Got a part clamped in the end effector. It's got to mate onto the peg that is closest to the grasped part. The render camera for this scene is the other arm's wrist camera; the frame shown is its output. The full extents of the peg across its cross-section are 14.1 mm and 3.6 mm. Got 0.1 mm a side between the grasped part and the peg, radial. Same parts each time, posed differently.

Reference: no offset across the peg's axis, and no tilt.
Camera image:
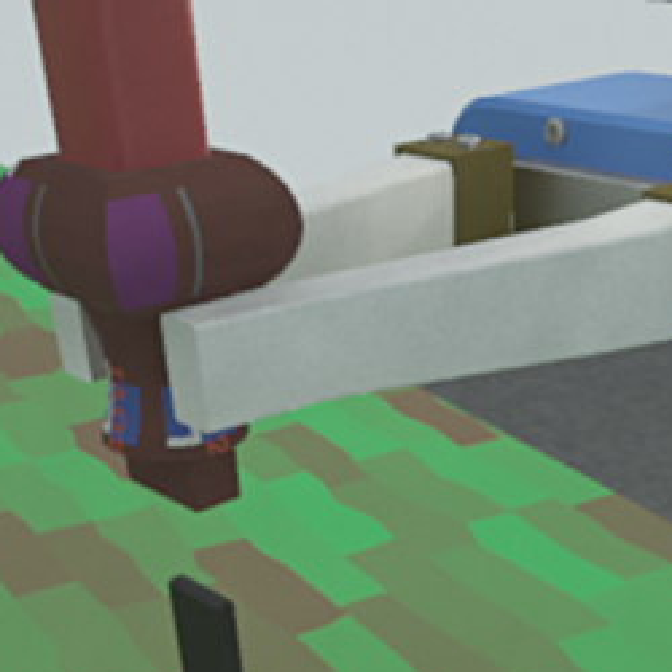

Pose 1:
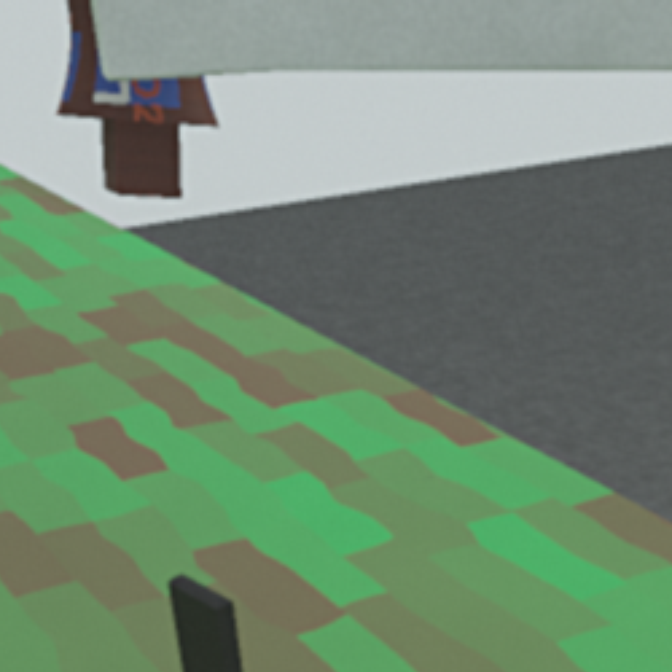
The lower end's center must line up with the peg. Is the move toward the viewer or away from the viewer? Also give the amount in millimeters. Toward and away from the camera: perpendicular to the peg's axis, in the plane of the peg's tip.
5.2 mm toward
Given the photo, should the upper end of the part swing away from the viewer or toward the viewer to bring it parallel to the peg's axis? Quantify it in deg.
9° toward
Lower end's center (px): x=141, y=194
